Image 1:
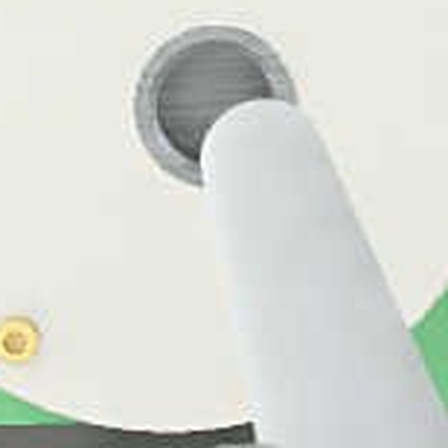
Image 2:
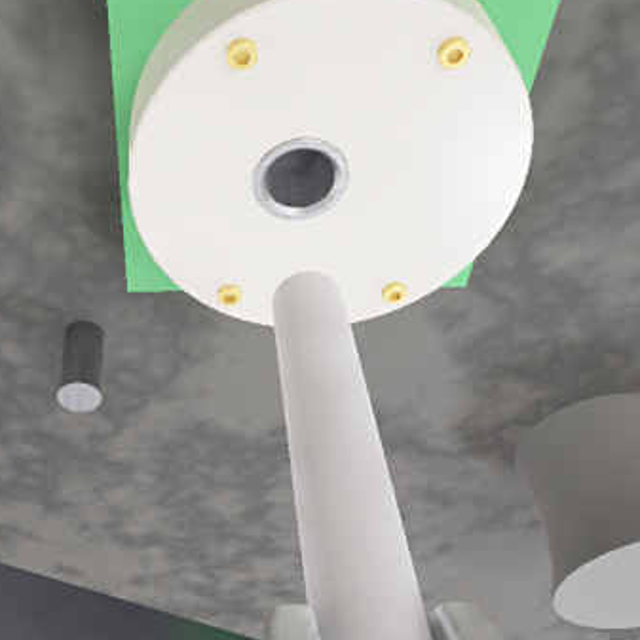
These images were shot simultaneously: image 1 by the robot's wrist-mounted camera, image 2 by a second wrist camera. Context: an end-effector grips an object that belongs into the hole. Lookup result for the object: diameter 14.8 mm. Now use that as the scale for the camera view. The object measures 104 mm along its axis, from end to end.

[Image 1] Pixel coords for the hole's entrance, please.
(216, 107)
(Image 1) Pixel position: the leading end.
(263, 159)
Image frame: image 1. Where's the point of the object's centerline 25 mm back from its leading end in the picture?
(288, 236)
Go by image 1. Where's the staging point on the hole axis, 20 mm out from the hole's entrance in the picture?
(220, 118)
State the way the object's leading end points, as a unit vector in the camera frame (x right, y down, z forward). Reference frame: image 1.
[-0.05, -0.21, 0.98]
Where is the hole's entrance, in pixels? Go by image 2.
(301, 182)
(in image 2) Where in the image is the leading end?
(307, 302)
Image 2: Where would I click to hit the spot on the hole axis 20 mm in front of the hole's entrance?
(310, 233)
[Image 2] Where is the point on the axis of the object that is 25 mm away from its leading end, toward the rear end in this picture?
(319, 369)
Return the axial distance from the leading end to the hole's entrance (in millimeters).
46.7
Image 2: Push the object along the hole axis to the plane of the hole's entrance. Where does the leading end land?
(285, 172)
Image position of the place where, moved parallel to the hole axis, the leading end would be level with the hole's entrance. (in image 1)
(246, 126)
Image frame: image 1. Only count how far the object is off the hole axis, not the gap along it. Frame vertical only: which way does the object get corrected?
Toward the top
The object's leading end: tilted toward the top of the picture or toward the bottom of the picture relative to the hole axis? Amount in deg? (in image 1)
13 deg up
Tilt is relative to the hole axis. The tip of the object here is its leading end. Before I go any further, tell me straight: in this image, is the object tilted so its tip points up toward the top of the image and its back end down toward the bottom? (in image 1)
Yes
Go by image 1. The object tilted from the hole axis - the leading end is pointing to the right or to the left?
Left
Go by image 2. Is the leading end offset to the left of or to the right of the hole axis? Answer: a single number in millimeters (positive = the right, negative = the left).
-3.4
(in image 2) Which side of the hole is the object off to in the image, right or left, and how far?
Left, 3.4 mm
